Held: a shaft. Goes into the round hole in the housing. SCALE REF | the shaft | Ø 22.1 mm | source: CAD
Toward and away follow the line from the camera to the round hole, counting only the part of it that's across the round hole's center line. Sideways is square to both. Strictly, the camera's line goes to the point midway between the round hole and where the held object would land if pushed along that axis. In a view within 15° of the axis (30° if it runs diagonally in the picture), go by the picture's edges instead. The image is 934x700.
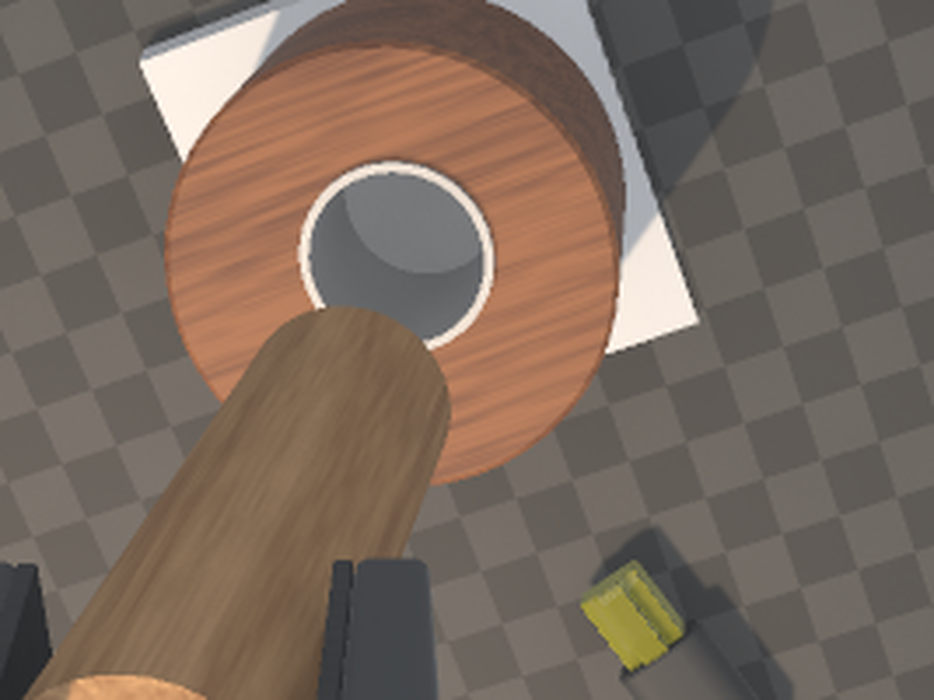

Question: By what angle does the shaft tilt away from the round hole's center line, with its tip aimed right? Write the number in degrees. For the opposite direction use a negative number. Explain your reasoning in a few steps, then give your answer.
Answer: Tip at (348, 405)
50 mm back along its center line: (250, 594)
If it were straight, that would be at (273, 589)
The difference has a component of 19.2 px left
At about 11.65 px/mm, that's 19.2 / 11.65 = 1.6 mm
Its back end leans asin(1.6 / 50) = 2° that way, so its tip points right
Answer: 2
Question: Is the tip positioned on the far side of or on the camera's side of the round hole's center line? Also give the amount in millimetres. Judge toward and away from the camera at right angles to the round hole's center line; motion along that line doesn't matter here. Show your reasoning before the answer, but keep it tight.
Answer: Tip at (348, 405), round hole at (396, 260)
Gap along the axis ≈ 88.8 mm
Pushed straight in, it lands at (429, 208)
Its miss has a component of 61.0 px towards the camera
Scale that way ≈ 6.74 px/mm
Offset = 61.0 / 6.74 = 9.1 mm
Answer: camera's side, 9.1 mm
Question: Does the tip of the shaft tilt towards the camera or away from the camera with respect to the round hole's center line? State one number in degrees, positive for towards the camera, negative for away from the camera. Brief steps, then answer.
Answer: If it were straight, the shaft would be seen about 20° from end-on
It's seen about 22° from end-on
Its back end leans 22 - 20 = 2° away from the camera, so its tip points towards the camera
Answer: 2
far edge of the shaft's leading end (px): (312, 492)
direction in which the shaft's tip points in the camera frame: [0.05, -0.43, 0.90]
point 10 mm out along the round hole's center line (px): (388, 278)
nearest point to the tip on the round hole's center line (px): (305, 472)
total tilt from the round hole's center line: 2°
